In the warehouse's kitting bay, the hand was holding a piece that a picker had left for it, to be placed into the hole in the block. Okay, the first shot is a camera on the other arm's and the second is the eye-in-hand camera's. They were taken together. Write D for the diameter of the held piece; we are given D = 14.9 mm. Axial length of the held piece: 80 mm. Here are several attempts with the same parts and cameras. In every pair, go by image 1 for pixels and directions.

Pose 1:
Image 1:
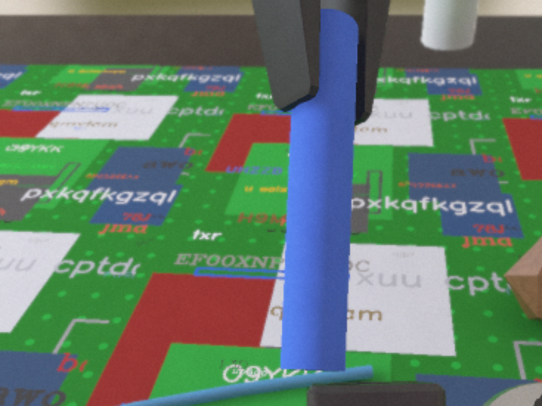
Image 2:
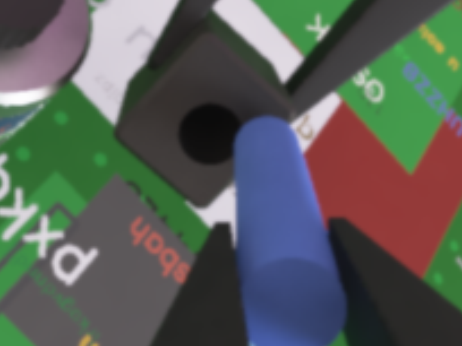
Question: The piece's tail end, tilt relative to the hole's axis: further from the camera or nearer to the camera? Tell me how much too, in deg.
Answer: 1° further

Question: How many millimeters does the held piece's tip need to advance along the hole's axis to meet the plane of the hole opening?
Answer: 3.5 mm

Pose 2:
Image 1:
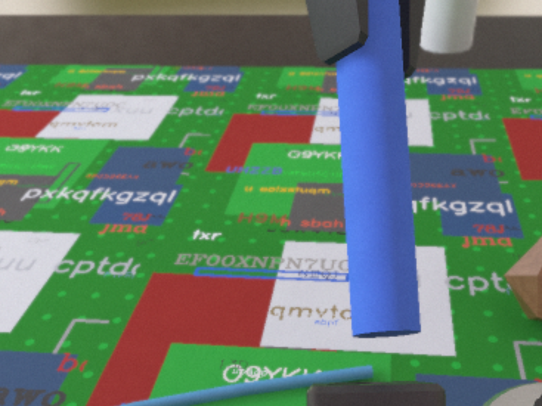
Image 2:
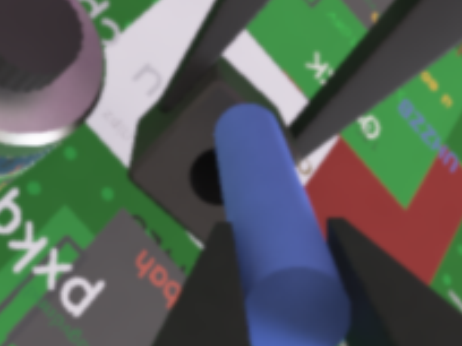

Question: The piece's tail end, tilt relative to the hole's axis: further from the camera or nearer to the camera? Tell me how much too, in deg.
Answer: 2° further

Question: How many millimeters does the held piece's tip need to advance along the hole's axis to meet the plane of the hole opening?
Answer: 10.9 mm

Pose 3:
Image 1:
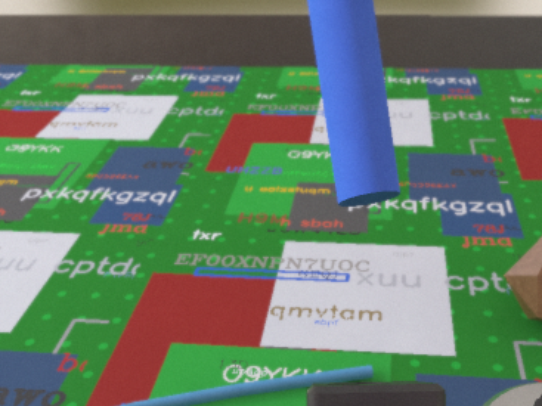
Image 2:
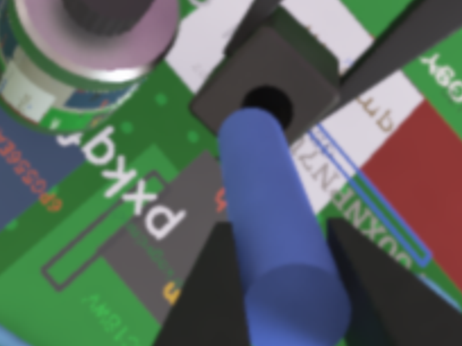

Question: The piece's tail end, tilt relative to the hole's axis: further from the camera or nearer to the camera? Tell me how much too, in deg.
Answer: 7° nearer

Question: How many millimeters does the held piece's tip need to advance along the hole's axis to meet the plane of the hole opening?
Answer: 44.0 mm
